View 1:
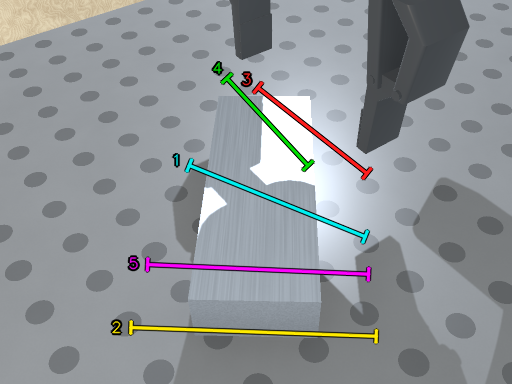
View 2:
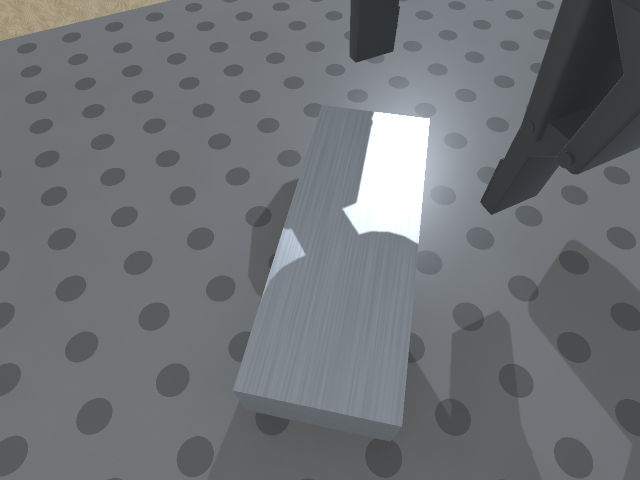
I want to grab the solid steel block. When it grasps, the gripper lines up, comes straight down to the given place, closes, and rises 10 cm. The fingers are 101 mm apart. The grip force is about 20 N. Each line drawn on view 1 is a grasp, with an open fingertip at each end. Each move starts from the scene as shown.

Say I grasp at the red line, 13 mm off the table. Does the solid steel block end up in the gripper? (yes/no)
no

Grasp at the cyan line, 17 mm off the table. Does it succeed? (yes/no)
no
